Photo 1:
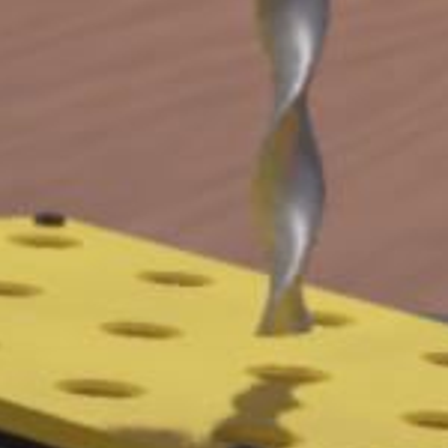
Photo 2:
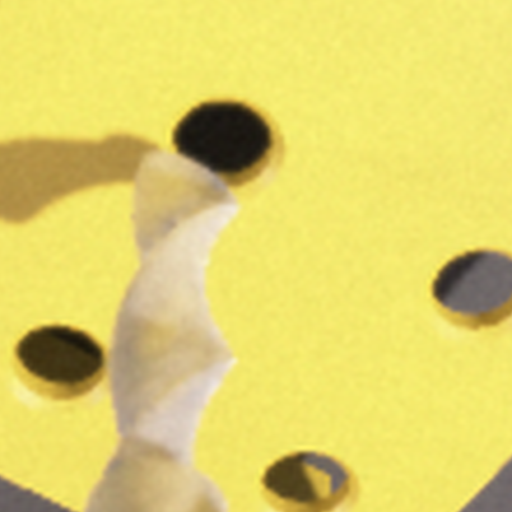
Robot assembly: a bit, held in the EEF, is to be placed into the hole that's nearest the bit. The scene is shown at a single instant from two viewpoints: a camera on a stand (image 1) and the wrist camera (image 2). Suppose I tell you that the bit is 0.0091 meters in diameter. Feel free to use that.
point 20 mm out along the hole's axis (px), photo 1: (300, 214)
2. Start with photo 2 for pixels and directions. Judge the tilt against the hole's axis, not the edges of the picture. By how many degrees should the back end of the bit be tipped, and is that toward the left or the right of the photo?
1.6°, toward the right.
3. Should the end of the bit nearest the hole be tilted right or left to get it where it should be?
left
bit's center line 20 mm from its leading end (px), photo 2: (176, 306)
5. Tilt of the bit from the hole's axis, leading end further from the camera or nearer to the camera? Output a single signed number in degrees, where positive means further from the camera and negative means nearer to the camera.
2.6
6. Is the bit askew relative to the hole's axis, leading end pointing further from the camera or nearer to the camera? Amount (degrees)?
2.6° further
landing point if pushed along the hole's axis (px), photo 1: (280, 377)
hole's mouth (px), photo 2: (222, 150)
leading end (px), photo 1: (284, 333)
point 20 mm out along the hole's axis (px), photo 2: (222, 276)
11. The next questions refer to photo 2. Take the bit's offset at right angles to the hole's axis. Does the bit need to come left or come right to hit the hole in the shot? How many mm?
Right, 3.0 mm
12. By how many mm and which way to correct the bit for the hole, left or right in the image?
3.0 mm right
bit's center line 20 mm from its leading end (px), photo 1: (288, 172)
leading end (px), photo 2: (187, 182)
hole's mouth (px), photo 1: (288, 374)
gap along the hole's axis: 5.6 mm
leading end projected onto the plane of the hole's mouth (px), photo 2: (188, 150)
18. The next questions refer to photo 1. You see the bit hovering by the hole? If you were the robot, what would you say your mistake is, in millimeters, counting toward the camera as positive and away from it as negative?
+2.8 mm
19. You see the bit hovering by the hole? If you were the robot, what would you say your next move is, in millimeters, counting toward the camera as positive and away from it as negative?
-2.8 mm
